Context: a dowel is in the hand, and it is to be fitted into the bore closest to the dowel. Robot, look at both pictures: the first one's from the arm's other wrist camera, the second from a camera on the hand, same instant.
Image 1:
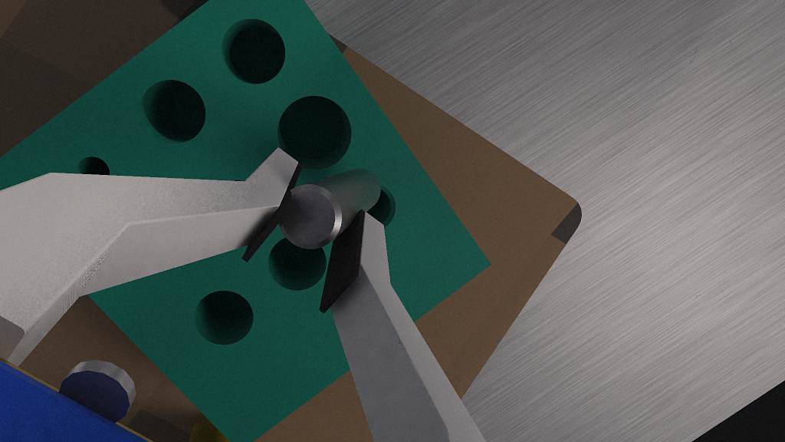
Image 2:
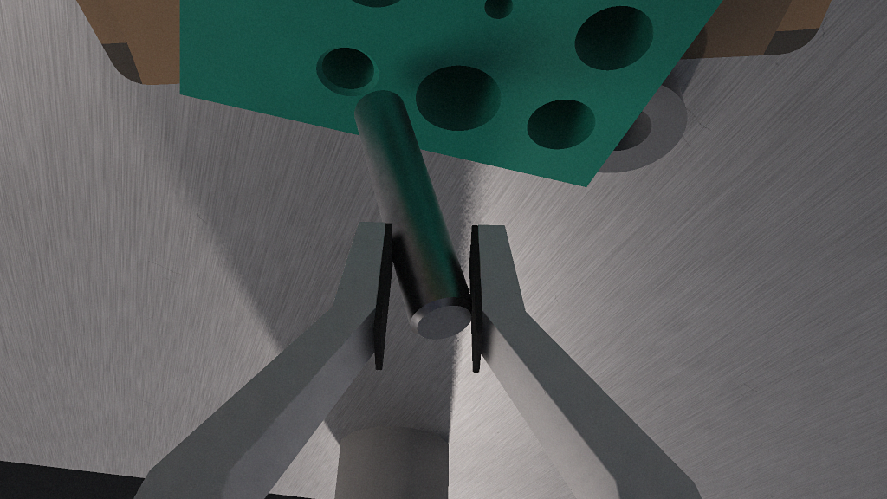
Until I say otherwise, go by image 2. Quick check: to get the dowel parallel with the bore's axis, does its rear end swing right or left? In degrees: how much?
left, 13.9 deg
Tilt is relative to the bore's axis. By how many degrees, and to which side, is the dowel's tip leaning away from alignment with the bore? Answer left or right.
13.9 degrees, left
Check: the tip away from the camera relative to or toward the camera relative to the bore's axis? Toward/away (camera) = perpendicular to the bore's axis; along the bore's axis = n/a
away
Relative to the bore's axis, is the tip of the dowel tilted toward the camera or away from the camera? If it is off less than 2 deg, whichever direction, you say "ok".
away
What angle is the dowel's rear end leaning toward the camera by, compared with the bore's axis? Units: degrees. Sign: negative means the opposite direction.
7.2
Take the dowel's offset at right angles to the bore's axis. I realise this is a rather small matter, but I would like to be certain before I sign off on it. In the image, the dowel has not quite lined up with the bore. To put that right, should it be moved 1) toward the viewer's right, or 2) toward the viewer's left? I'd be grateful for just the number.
2
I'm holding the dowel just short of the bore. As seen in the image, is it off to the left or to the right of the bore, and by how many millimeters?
To the right, 8.2 mm
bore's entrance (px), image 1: (371,207)
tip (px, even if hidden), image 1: (359,189)
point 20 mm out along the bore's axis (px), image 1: (380,223)
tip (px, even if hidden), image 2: (379,109)
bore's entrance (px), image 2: (347,72)
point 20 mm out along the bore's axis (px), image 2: (338,132)
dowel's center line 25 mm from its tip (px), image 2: (401,182)
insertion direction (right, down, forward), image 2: [0.01, -0.81, 0.59]
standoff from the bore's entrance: 8.9 mm
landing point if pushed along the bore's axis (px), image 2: (381,83)
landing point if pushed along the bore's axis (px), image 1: (356,184)
